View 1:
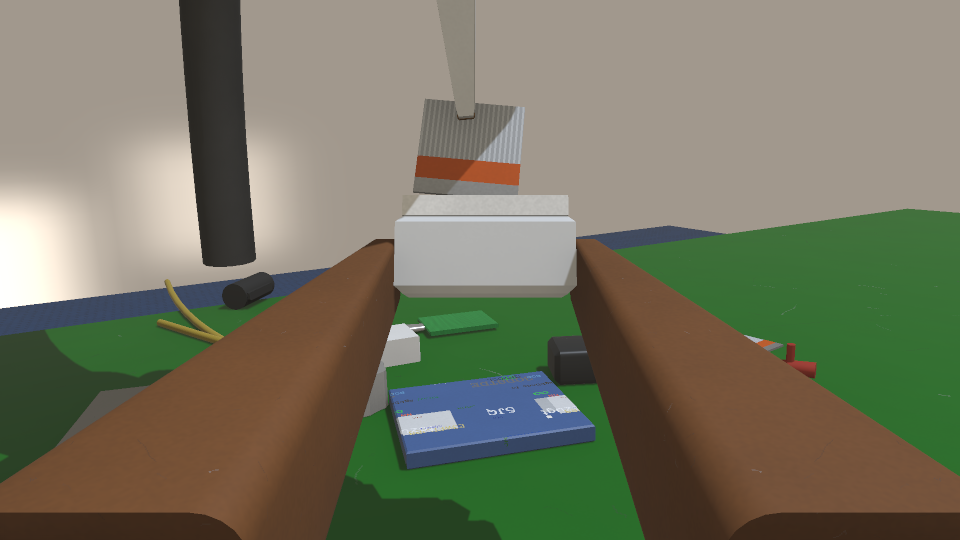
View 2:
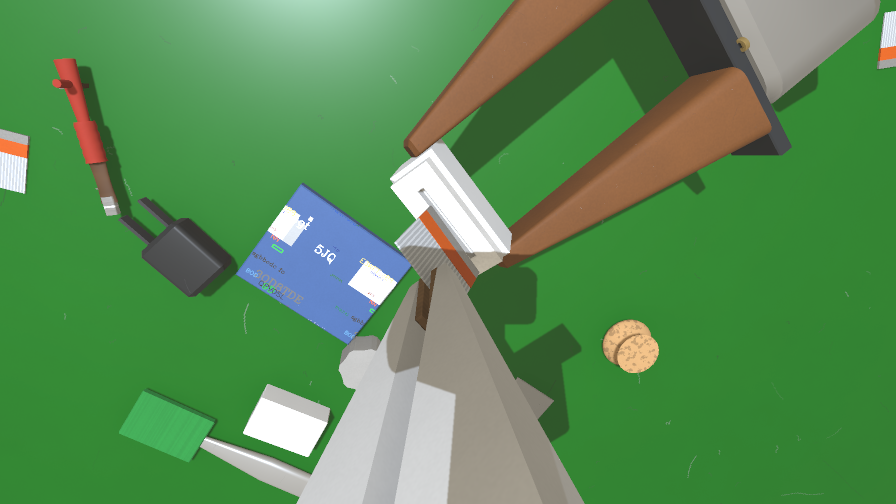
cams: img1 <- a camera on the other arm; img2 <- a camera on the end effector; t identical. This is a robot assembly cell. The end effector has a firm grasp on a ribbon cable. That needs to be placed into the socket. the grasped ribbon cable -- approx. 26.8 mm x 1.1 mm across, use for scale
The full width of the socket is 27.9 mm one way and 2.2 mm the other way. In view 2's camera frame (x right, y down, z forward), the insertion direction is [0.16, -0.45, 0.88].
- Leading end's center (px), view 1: [465, 196]
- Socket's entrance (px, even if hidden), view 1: [485, 201]
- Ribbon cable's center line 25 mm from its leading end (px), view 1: [474, 108]
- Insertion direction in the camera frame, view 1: [0.00, 0.99, -0.13]
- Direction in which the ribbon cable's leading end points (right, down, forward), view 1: [-0.09, 0.96, -0.27]
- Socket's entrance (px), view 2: [447, 224]
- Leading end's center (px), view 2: [454, 240]
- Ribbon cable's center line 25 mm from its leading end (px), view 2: [426, 278]
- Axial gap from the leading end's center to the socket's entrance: 1.4 mm
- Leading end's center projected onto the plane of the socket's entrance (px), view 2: [455, 238]
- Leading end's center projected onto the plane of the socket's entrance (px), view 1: [465, 202]
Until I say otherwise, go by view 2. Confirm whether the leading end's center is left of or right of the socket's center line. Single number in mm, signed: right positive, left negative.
+3.9
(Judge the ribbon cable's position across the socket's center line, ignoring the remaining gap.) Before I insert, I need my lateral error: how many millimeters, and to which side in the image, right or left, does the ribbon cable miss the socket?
3.9 mm, right
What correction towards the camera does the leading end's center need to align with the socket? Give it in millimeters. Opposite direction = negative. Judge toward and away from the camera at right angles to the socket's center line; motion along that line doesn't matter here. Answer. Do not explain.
+3.5
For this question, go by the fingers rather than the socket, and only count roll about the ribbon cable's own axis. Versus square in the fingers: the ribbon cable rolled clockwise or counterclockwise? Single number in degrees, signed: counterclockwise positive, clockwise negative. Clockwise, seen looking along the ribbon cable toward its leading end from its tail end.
-1.5
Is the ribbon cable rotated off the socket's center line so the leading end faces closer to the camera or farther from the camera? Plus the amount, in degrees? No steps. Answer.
Closer, 3.8°
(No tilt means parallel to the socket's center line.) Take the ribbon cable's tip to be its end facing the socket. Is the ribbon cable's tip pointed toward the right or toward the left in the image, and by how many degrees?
Toward the right, 8.9°
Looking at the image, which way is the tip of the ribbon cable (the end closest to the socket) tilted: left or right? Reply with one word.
right
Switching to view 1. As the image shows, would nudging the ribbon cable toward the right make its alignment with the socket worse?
No
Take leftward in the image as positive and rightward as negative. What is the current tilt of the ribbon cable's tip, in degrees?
5.4°
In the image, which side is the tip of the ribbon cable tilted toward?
Left
